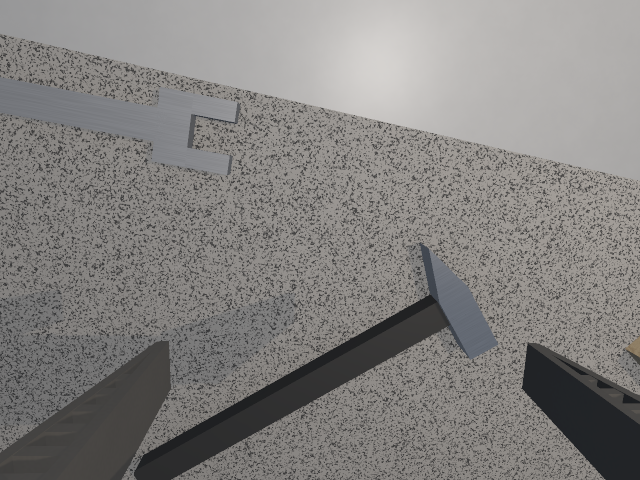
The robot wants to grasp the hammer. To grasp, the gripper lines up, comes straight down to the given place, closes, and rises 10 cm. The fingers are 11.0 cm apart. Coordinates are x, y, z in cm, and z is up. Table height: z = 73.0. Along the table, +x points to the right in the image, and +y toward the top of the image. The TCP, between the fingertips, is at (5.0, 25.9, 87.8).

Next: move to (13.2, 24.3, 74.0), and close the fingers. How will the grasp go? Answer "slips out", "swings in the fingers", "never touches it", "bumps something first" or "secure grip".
secure grip
